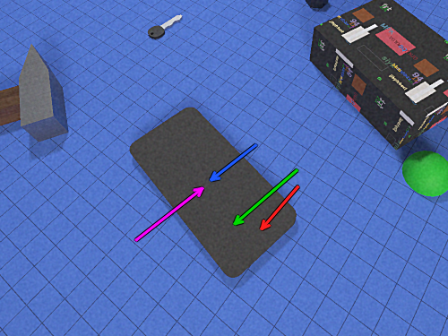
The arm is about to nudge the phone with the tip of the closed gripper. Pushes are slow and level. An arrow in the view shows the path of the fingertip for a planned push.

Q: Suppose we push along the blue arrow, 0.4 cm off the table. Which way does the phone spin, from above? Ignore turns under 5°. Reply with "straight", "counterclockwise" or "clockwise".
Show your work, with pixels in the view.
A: The push goes from (255, 145) to (211, 179).
In the view, it goes mostly left.
The center of mass is at (208, 181).
The push's line passes through the center of mass.
Pushing left, through the center of mass, slides it with almost no turn.
Answer: straight
